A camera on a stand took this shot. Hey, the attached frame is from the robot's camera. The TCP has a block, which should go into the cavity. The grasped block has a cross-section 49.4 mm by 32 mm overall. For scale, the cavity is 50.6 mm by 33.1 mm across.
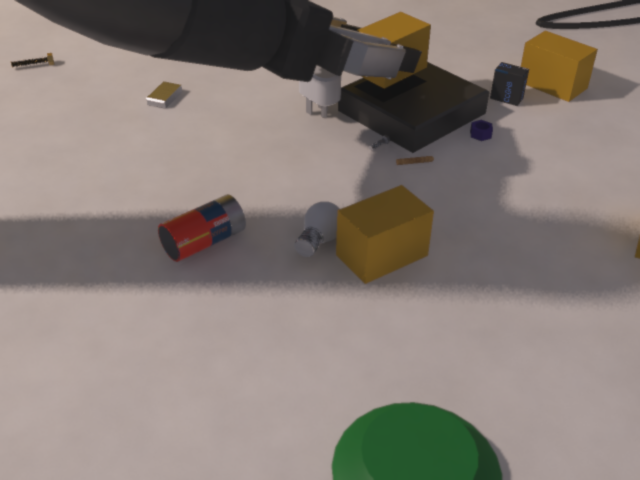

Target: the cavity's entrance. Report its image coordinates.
(390, 83)

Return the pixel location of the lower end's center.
(391, 70)

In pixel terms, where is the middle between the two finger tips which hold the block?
(395, 52)

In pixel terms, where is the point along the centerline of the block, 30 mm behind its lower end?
(393, 35)

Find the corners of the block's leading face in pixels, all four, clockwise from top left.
(354, 73), (397, 53), (426, 67), (384, 88)

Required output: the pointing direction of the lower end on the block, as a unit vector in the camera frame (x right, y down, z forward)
[0.00, 0.76, 0.65]

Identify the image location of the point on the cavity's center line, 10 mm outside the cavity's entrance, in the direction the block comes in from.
(391, 72)

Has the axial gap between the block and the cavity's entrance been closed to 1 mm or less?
No

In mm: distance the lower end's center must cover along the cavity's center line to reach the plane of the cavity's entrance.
9 mm

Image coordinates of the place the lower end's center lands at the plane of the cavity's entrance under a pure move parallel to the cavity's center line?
(390, 80)

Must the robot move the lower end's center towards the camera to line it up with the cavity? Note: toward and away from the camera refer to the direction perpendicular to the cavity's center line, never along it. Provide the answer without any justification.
Yes

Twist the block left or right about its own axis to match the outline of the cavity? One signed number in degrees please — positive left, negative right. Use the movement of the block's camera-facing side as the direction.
0

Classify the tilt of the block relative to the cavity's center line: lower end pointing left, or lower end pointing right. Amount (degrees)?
Right, 1°

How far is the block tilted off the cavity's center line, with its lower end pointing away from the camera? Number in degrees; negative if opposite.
1
